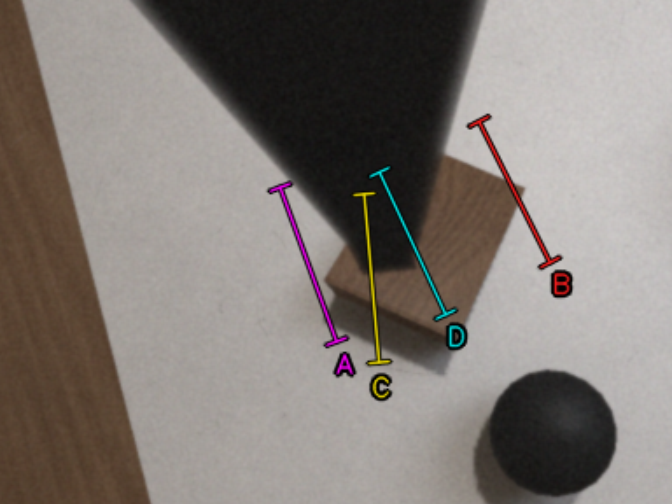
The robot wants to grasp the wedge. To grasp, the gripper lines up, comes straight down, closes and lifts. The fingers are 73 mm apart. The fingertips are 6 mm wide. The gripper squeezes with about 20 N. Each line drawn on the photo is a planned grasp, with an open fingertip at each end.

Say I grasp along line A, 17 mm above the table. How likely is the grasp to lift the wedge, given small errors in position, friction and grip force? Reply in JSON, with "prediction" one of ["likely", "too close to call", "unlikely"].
{"prediction": "unlikely"}
